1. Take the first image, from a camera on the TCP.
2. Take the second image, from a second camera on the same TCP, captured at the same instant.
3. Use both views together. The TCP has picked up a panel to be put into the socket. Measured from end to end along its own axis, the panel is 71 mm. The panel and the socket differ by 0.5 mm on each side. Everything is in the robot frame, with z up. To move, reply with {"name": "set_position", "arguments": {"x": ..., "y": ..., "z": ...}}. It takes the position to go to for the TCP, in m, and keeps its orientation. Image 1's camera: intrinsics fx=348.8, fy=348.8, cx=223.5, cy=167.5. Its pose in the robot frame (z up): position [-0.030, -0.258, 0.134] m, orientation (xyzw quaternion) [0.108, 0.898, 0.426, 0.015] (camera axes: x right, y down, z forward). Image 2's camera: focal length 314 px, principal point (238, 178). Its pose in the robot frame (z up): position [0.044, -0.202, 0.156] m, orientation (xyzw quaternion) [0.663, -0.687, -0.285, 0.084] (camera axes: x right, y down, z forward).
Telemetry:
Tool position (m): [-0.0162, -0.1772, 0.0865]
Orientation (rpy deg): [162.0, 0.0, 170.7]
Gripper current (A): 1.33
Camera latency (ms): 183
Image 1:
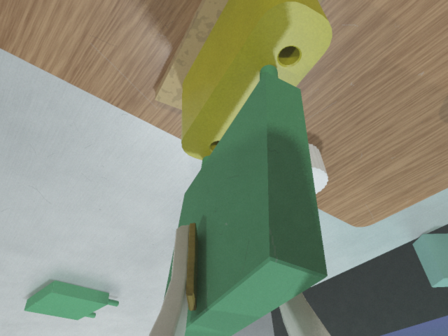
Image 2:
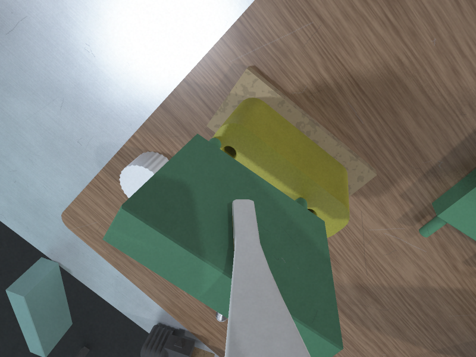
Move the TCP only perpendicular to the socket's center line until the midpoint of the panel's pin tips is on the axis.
{"name": "set_position", "arguments": {"x": -0.0221, "y": -0.1815, "z": 0.0865}}
